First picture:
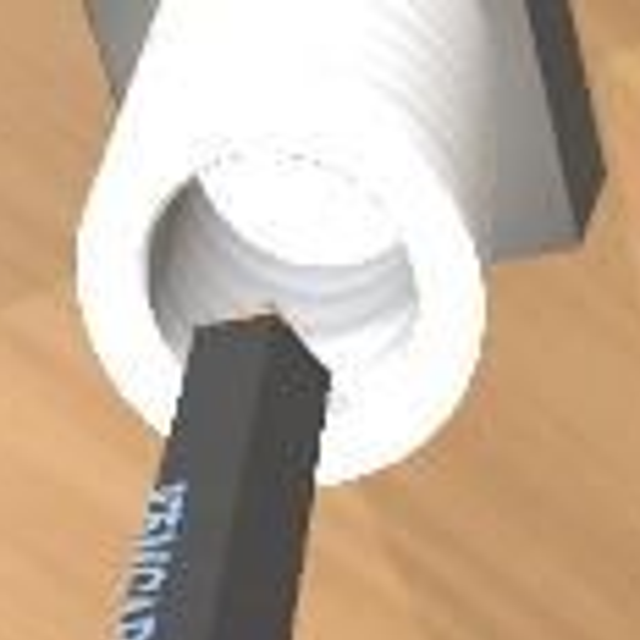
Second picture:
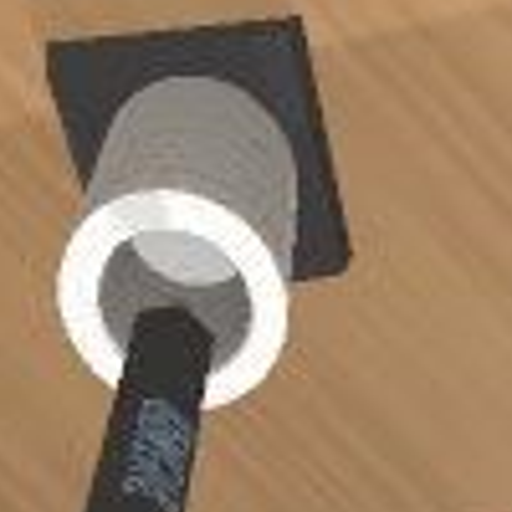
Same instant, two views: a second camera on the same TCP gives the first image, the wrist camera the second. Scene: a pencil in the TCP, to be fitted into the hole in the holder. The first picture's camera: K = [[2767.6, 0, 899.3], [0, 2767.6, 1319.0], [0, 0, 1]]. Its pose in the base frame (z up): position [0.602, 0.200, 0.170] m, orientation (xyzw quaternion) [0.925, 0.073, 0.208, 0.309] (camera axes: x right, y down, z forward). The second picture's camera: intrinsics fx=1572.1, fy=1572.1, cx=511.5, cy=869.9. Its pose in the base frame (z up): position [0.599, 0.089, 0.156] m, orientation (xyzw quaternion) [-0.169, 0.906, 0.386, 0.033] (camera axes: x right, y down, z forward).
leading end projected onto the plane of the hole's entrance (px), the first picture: [270, 307]
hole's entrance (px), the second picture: [174, 305]
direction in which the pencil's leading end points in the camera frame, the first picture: [-0.09, -0.67, 0.74]

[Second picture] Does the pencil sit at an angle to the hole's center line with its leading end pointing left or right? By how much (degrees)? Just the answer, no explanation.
0.3 degrees right
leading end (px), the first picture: [270, 308]
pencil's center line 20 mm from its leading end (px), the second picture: [156, 410]
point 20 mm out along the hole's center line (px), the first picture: [243, 485]
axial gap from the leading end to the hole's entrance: 0 mm
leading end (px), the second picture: [180, 300]
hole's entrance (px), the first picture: [282, 296]
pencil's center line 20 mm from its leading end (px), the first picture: [232, 498]
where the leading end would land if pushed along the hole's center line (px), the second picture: [180, 299]

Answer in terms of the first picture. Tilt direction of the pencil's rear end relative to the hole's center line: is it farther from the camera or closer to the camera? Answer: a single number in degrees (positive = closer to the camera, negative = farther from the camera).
0.2
